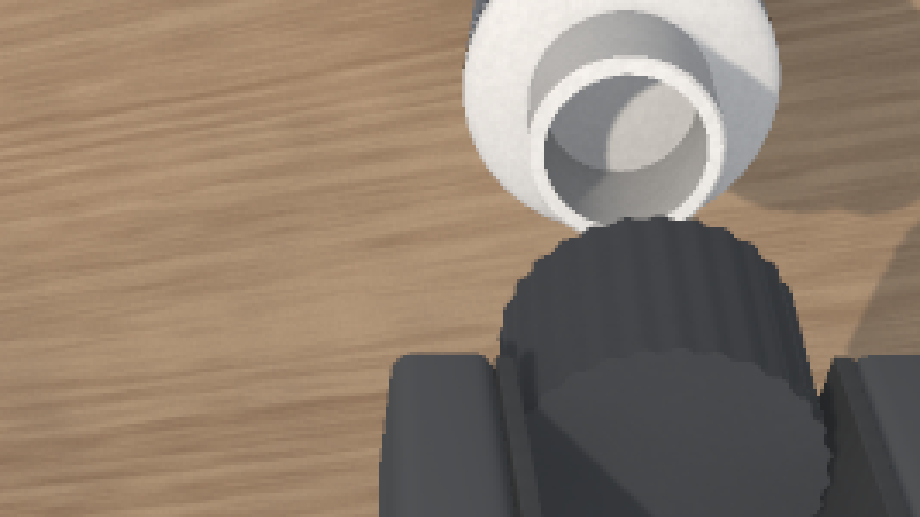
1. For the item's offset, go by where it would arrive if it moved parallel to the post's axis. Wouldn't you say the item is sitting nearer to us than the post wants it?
No
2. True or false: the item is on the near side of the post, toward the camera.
False
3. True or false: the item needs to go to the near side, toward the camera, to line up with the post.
True
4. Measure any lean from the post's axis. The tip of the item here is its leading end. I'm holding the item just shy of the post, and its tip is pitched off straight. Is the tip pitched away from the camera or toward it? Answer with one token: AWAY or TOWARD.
TOWARD
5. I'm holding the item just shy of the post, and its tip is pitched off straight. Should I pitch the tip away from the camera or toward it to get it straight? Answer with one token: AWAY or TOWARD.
AWAY
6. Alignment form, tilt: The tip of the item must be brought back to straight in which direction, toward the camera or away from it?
The tip must be brought back 12° away from the camera.
